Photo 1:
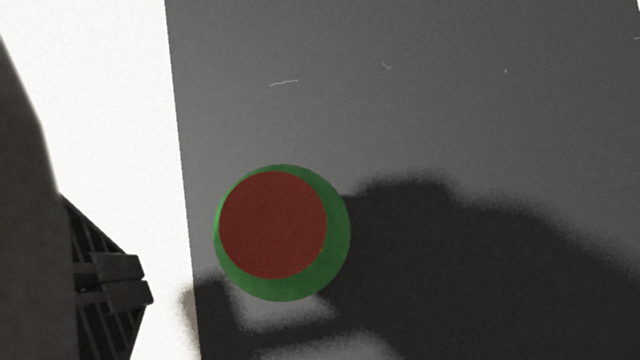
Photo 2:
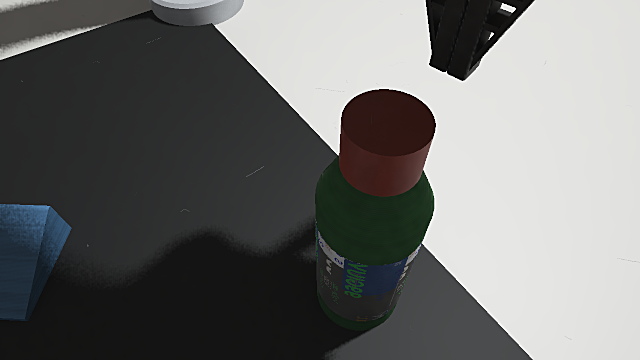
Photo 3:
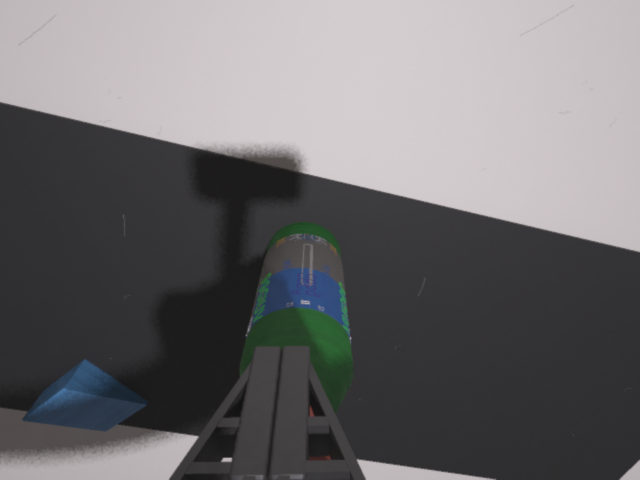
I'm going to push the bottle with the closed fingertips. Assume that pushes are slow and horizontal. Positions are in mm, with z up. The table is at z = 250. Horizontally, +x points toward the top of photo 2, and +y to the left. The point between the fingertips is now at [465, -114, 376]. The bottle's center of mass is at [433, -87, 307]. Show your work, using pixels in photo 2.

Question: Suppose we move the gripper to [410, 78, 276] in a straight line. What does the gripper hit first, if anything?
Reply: Path of the gripper's tip: [453, 65] to [11, 316]
Height above the table: 126 mm to 26 mm
After 31 mm, a finger hits the bottle at [403, 93].
Answer: The bottle
